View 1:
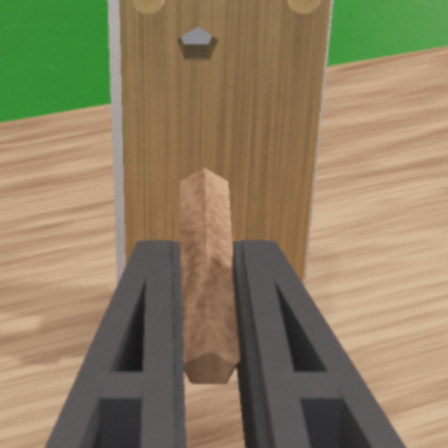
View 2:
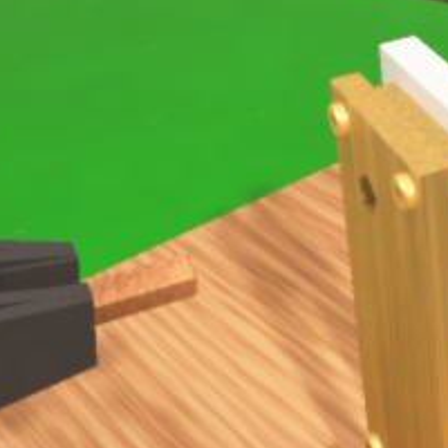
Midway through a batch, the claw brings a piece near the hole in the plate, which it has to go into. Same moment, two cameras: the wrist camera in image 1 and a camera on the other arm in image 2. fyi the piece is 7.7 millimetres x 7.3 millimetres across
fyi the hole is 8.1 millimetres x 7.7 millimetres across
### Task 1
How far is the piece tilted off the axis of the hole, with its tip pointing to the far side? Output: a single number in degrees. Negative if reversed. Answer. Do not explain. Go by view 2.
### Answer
-2
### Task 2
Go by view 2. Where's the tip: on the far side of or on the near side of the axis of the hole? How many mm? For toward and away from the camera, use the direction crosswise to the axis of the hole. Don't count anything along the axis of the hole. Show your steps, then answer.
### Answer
View 2: tip at [192, 271], hole at [368, 194]
View 1: tip at [203, 185], hole at [197, 45]
Let g be the gap along the axis, d the offset away from view 2's camera, and s the offset downward in view 2
s ≈ 4.2 mm
In view 2 it looks 32.4 mm out along the axis: 0.96 g + 0.29 d = 32.4
In view 1 it looks -0.6 mm across the axis (right is positive): -0.88 d + 0.48 s = -0.6
Solving: g = 32.9 mm, d = 3.0 mm
Final answer: far side, 3.0 mm
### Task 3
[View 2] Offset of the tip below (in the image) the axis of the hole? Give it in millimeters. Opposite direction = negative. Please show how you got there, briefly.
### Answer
Tip at [192, 271], hole at [368, 194]
Gap along the axis ≈ 32.9 mm
Pushed straight in, it lands at [370, 218]
Its miss has a component of 23.4 px toward the bottom of the picture
Scale that way ≈ 5.63 px/mm
Offset = 23.4 / 5.63 = 4.2 mm
Final answer: 4.2
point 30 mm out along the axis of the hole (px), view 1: [204, 147]
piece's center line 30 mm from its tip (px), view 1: [208, 351]
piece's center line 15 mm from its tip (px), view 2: [105, 297]
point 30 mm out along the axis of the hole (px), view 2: [205, 242]
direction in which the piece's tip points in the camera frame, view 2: [0.92, -0.23, 0.32]
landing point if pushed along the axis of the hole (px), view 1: [196, 67]
